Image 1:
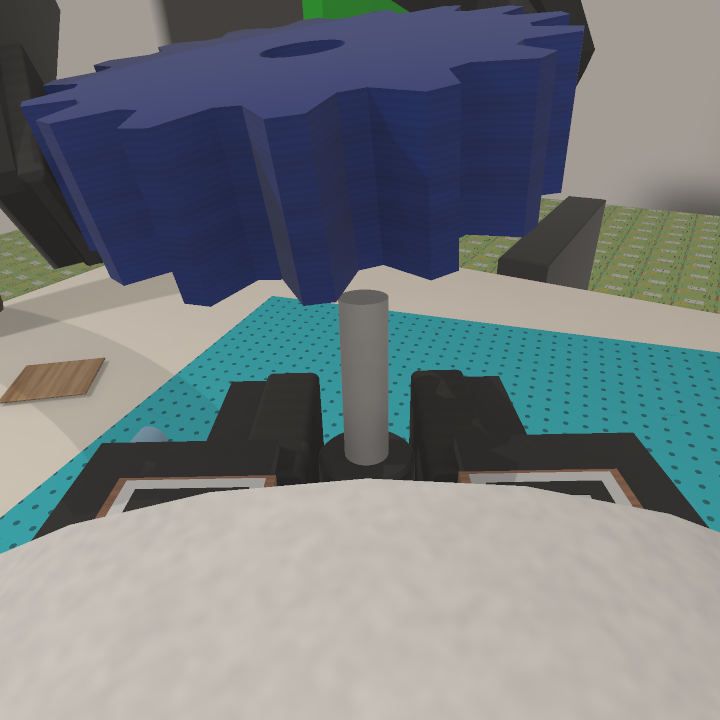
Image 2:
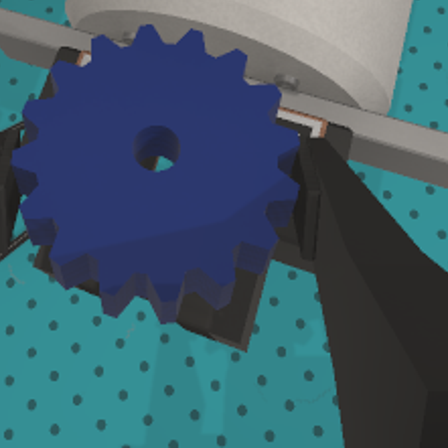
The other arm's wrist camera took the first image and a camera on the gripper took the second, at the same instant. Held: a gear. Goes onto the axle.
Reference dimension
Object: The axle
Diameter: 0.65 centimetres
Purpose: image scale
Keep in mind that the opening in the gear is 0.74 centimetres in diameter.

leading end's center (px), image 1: (323, 182)
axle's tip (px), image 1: (363, 296)
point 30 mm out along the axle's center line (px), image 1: (357, 23)
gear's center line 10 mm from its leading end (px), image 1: (305, 67)
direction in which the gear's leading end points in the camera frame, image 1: [0.11, 0.77, 0.63]
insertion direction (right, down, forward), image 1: [0.02, 0.91, 0.42]
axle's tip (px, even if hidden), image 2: (131, 247)
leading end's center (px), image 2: (156, 177)
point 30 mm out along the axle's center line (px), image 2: (92, 224)
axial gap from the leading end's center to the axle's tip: 15.3 mm
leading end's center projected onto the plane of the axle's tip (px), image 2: (169, 193)
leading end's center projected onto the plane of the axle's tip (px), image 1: (330, 327)
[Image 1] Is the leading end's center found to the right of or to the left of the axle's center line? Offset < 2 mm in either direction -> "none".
left
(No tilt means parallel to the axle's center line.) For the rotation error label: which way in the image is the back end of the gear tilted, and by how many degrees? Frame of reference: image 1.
Left, 5°
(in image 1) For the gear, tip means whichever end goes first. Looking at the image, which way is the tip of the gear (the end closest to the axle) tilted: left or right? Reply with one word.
right
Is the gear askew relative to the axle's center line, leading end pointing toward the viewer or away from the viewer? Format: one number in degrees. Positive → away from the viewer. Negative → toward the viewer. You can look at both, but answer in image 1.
+14
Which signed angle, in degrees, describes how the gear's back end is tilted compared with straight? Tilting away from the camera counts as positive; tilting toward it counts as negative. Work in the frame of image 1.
-14°
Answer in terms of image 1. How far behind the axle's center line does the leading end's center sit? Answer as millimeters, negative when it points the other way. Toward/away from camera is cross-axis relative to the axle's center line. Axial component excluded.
-10.6
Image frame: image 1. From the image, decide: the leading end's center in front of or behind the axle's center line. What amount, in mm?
10.6 mm in front
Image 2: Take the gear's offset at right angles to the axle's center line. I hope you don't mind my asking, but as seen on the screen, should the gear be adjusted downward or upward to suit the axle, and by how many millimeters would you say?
Downward, 9.0 mm
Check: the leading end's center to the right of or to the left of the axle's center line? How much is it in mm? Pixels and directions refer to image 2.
6.9 mm right
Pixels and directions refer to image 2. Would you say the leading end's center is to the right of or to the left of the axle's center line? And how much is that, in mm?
6.9 mm right
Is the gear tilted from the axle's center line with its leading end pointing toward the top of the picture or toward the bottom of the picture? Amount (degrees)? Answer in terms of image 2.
12° down
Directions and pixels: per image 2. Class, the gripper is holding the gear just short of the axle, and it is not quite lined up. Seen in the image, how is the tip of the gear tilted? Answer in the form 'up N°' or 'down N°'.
down 12°
